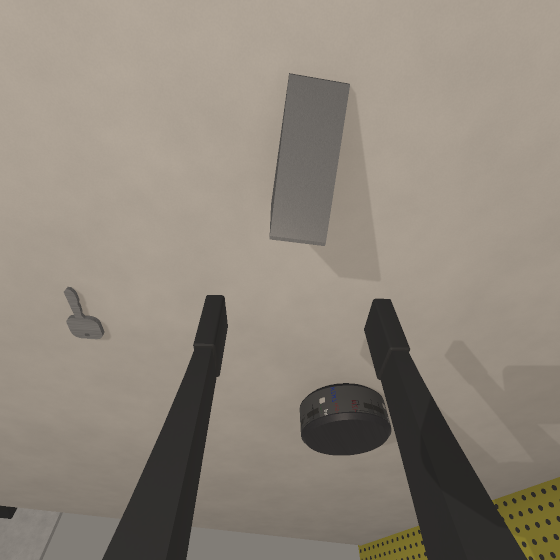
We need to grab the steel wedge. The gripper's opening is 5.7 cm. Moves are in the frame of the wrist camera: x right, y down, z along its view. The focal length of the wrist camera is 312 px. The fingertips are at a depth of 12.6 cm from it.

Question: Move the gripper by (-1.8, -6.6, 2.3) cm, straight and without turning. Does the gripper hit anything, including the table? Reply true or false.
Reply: true

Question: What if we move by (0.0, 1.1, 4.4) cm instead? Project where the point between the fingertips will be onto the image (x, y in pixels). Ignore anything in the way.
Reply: (292, 323)

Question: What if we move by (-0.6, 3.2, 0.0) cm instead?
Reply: (281, 391)

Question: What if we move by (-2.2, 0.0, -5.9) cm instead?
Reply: (210, 342)

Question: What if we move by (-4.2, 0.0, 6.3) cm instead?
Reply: (222, 302)

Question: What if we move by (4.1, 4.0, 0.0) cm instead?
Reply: (399, 412)

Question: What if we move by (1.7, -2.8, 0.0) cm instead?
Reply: (340, 244)

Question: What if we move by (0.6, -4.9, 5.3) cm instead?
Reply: (302, 217)
